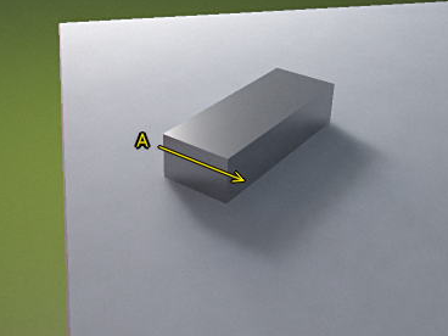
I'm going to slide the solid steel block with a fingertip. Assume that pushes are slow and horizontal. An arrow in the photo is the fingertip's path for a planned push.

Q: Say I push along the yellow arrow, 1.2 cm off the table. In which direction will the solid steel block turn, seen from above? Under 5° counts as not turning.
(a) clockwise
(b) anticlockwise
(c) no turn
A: b
